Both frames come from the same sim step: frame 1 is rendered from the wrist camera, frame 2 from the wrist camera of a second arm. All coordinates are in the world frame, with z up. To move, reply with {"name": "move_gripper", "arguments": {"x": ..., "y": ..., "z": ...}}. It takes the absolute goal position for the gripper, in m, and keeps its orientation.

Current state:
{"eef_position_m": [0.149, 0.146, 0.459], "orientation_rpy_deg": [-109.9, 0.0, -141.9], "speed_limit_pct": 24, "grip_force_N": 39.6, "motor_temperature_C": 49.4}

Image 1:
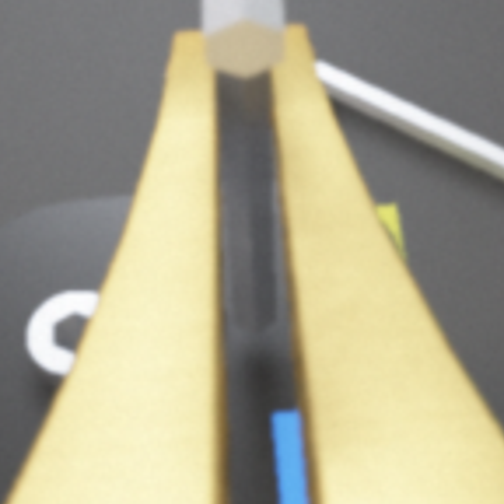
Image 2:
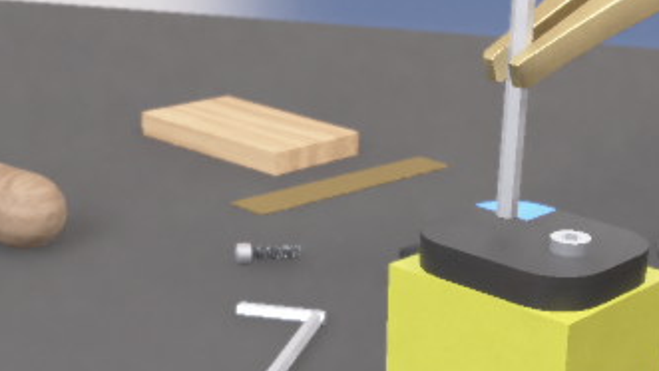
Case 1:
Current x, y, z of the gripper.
[0.149, 0.146, 0.459]
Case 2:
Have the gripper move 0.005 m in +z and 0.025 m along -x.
{"name": "move_gripper", "arguments": {"x": 0.124, "y": 0.146, "z": 0.464}}
